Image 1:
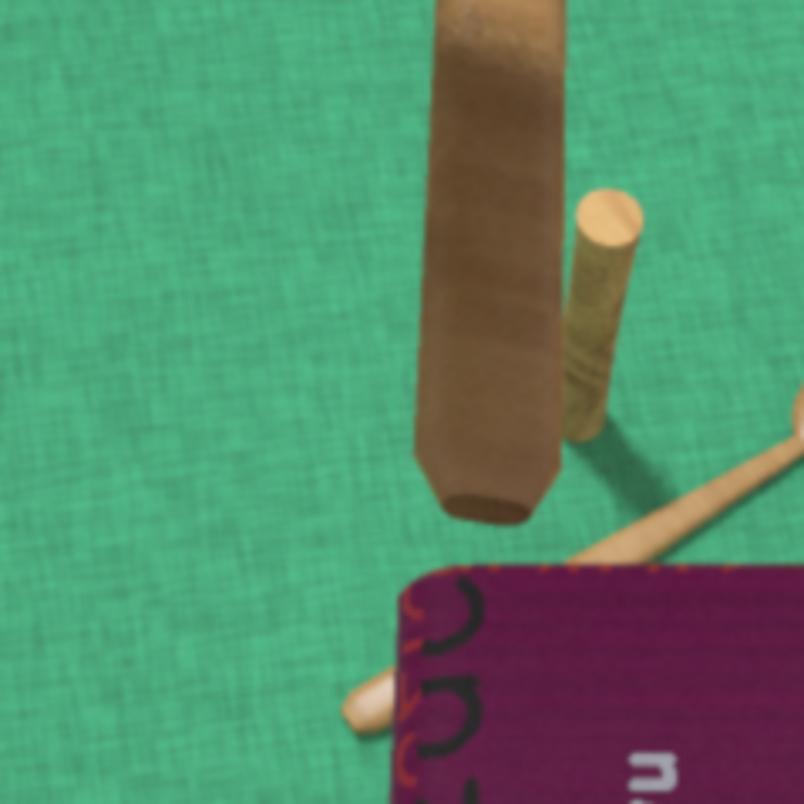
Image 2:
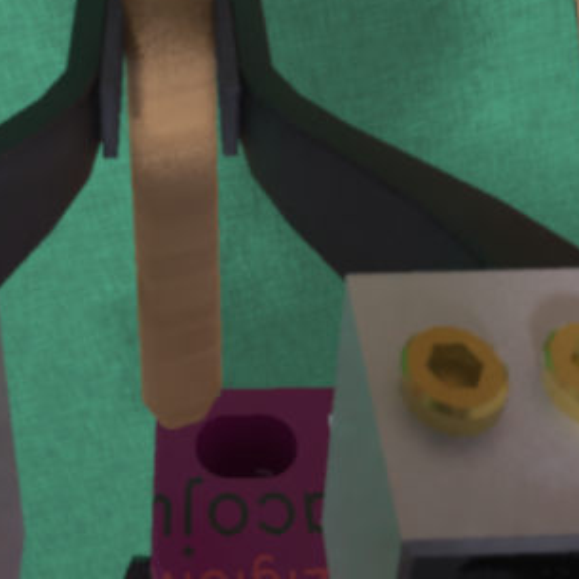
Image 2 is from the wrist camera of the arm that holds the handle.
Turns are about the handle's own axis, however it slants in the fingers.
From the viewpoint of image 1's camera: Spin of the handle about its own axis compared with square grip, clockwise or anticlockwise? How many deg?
Clockwise, 18°

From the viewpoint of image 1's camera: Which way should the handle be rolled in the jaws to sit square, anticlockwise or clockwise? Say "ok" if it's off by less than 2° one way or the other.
Anticlockwise

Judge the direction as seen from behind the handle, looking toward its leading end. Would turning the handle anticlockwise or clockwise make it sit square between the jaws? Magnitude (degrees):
Clockwise, 18°

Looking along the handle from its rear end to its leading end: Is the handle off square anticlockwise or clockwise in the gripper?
Anticlockwise
